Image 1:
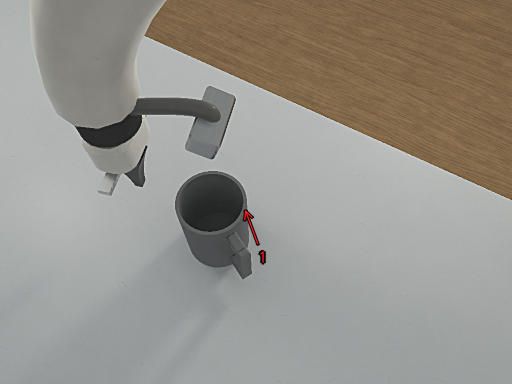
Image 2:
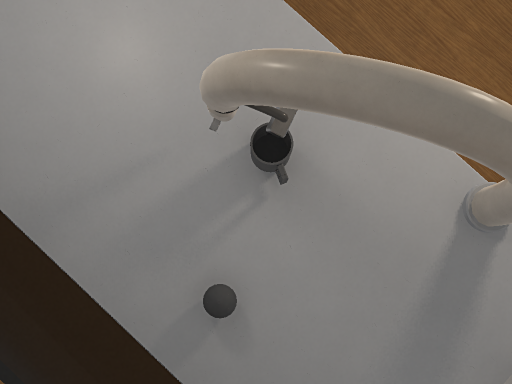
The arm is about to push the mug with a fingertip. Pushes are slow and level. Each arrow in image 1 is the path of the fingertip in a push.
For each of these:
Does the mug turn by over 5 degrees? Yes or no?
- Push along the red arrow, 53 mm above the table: Yes
